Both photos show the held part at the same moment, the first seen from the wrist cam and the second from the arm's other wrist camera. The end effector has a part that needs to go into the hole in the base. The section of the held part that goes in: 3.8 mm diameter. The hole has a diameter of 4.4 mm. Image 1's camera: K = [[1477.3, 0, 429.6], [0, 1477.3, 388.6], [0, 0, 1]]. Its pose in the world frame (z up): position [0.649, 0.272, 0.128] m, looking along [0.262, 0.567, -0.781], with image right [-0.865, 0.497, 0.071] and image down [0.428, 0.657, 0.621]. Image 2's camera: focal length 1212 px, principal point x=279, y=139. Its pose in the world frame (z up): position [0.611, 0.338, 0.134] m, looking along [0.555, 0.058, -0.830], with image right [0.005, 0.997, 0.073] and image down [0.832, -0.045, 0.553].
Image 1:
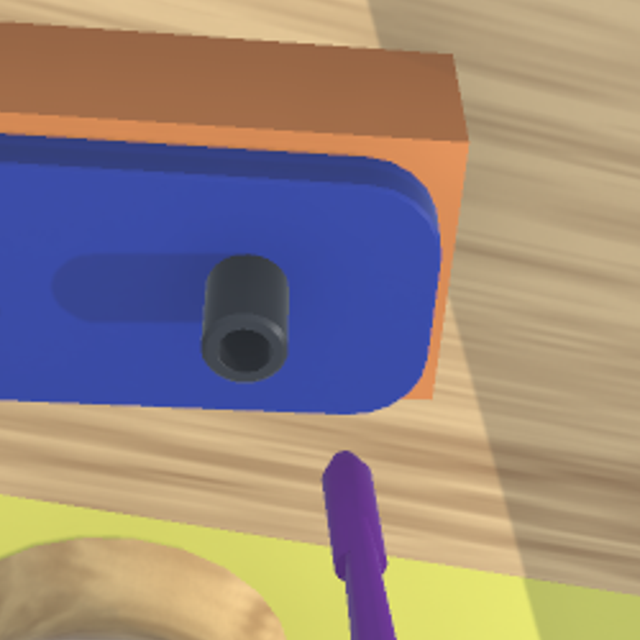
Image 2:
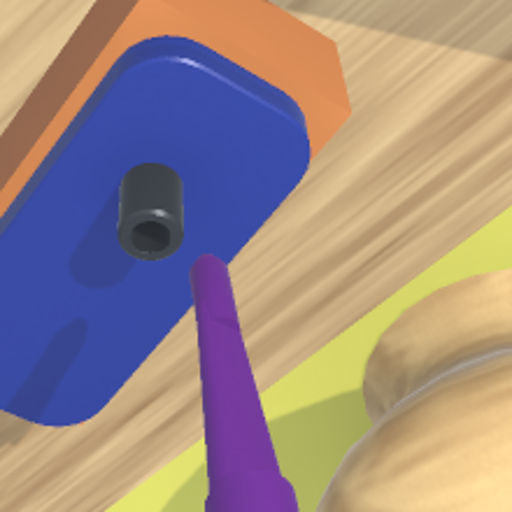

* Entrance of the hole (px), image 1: x=244, y=351
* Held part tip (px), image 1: x=343, y=459
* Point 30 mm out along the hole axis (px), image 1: x=232, y=628
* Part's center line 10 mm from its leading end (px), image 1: x=359, y=555
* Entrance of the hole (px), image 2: x=150, y=237
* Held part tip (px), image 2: x=206, y=260
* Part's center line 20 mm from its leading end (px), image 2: x=232, y=403
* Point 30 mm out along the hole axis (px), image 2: x=145, y=453
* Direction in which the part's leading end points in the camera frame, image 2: [-0.16, -0.51, 0.85]
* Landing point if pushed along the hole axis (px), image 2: x=204, y=193
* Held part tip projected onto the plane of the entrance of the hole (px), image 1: x=340, y=371
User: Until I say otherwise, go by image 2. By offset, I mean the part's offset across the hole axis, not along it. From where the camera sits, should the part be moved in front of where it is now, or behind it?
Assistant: behind
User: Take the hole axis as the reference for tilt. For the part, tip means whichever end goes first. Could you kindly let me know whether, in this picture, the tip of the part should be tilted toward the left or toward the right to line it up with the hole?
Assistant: The tip should be tilted toward the right.
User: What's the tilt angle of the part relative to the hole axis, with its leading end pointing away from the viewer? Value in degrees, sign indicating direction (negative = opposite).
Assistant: 2.9
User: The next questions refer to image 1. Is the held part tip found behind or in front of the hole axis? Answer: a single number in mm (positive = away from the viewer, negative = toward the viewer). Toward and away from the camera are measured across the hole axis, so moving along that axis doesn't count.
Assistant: 2.0
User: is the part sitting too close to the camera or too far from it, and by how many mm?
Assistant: too far from the camera, 2.0 mm
